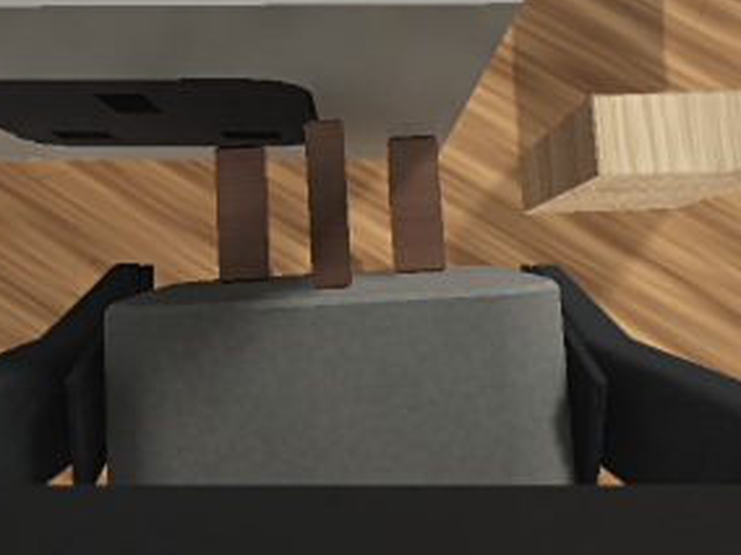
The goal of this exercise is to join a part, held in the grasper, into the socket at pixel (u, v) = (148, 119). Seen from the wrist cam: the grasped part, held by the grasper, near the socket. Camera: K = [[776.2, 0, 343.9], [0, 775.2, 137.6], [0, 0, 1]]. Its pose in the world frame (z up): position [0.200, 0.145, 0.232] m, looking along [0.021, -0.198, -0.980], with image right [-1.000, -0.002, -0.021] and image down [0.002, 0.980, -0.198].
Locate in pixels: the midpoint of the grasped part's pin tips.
(325, 132)
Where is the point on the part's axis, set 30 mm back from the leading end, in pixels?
(338, 395)
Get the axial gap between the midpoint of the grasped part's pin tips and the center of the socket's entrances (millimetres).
1.8 mm
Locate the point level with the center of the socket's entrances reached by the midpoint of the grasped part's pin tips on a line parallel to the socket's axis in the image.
(325, 117)
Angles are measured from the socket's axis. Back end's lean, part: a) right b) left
a
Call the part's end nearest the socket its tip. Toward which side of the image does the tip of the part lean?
Left
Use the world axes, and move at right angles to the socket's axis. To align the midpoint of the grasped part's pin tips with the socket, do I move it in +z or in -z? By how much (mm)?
-z, 0.6 mm
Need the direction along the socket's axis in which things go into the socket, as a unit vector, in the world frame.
[0.00, -1.00, 0.00]
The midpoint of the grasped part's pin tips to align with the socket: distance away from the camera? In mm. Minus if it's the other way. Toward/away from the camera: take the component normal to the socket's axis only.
+4.0
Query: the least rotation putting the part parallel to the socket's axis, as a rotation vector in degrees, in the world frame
[5, 0, -3]
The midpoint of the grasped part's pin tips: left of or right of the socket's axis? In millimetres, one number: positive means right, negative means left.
+20.8
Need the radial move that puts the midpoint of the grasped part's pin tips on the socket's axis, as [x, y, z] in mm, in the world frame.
[21.1, 0.0, -0.6]
